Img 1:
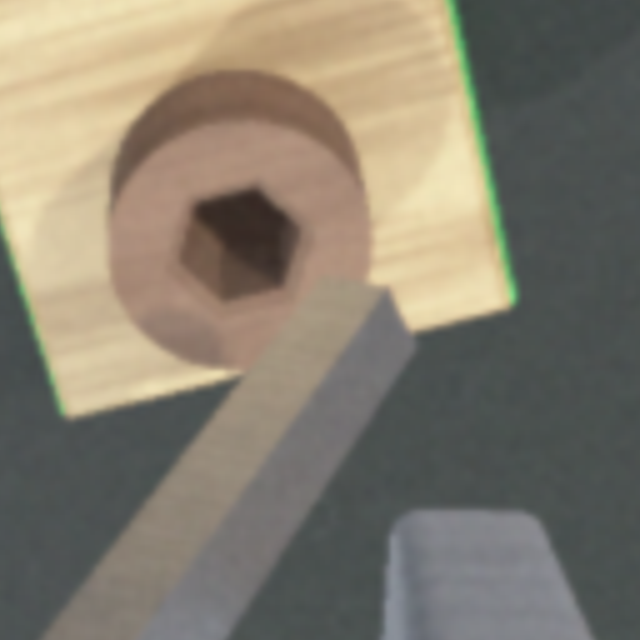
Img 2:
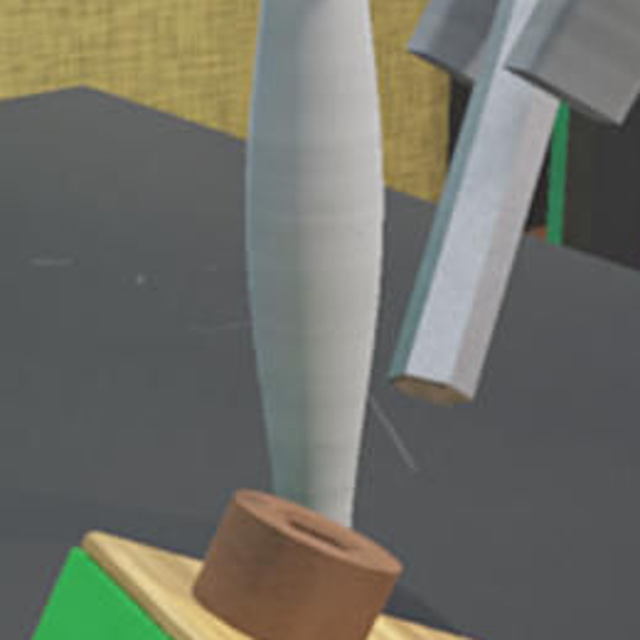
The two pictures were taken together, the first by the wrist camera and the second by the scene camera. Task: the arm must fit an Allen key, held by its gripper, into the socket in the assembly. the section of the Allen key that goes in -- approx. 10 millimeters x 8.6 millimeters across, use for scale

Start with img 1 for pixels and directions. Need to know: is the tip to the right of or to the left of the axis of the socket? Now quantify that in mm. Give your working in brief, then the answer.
Tip at (354, 331), socket at (240, 250)
Gap along the axis ≈ 20.8 mm
Pushed straight in, it lands at (336, 225)
Its miss has a component of 99.0 px to the right
Scale that way ≈ 12.35 px/mm
Offset = 99.0 / 12.35 = 8.0 mm
Answer: right, 8.0 mm
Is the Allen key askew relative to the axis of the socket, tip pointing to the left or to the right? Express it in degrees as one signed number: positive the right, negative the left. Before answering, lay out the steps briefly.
Tip at (354, 331)
30 mm back along its center line: (220, 519)
If it were straight, that would be at (386, 526)
The difference has a component of 164.3 px to the left
At about 15.74 px/mm, that's 164.3 / 15.74 = 10.4 mm
Its back end leans asin(10.4 / 30) = 20° that way, so its tip points to the right
Answer: 20
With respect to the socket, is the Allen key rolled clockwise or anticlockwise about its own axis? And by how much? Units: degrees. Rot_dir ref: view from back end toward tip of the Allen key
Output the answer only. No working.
clockwise, 16°
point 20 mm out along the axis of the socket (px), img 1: (247, 352)
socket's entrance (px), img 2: (318, 530)
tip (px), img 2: (428, 393)
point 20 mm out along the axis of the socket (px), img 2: (389, 377)
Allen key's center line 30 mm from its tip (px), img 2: (500, 148)
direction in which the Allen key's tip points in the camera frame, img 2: [-0.29, 0.95, -0.12]
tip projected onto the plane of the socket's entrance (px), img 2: (351, 556)
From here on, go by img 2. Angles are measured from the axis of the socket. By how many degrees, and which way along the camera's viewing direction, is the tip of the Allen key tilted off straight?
19° toward the camera
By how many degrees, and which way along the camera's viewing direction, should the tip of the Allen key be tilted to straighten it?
19° away from the camera
